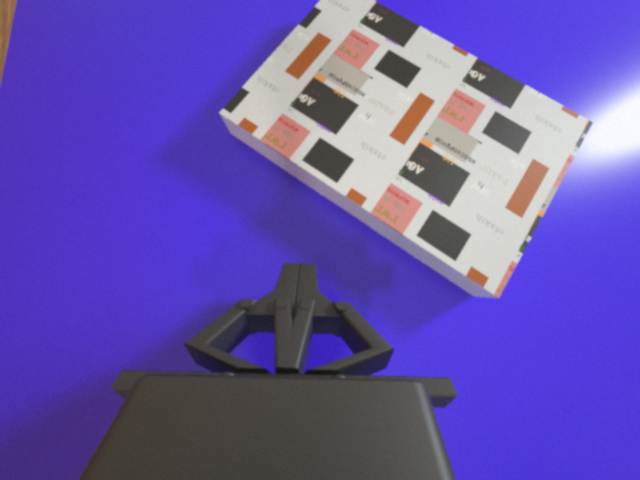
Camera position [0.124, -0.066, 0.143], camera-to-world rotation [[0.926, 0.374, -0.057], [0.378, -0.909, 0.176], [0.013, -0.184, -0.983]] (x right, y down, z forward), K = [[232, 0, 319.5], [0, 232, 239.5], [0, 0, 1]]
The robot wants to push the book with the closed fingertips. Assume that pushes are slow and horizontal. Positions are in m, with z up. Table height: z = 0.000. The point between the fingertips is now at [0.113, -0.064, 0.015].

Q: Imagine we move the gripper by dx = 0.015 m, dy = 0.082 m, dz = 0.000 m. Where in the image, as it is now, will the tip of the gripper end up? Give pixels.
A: [376, 154]

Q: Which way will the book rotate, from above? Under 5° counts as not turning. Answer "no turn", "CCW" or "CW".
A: no turn

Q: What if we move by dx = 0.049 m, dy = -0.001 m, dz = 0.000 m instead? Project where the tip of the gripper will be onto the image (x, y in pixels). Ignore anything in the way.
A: [384, 308]

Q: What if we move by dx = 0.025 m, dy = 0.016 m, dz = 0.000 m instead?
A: [352, 262]

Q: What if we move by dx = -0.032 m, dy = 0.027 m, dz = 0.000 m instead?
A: [266, 206]
